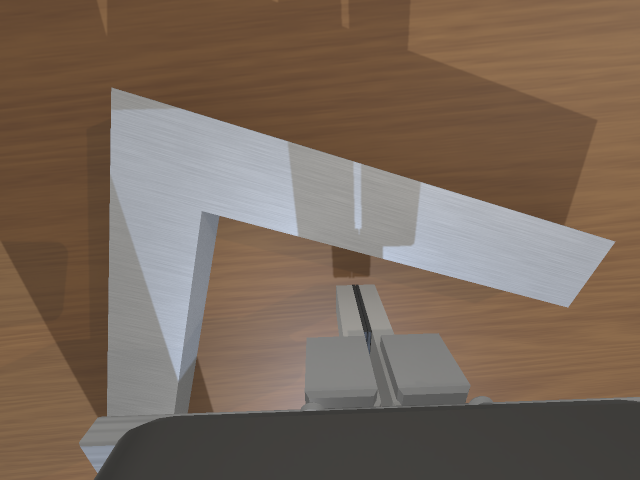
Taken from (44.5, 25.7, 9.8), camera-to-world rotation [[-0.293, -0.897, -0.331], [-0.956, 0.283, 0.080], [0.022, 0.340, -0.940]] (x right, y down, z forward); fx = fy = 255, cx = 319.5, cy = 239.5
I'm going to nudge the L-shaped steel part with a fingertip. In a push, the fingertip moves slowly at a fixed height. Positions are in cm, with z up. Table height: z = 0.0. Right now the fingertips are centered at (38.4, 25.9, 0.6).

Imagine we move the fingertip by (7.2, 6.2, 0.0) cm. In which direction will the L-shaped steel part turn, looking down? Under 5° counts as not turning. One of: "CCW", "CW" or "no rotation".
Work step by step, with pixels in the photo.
The push goes from (354, 296) to (129, 172).
In the photo, it goes mostly left.
The center of mass is at (264, 278). Projected to the push's height, it's at (266, 273).
The push's line passes above the center of mass.
Pushing left, above the center of mass, turns it counterclockwise.
Answer: CCW

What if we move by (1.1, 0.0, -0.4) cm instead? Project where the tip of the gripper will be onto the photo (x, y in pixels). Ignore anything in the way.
(346, 268)

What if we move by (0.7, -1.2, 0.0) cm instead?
(379, 274)
